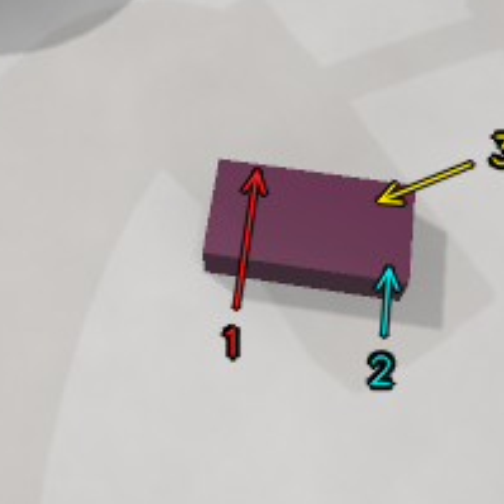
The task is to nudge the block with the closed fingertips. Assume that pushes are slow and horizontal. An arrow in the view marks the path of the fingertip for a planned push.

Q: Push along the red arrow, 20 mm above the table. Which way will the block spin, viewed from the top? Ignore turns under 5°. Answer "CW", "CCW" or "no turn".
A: CW
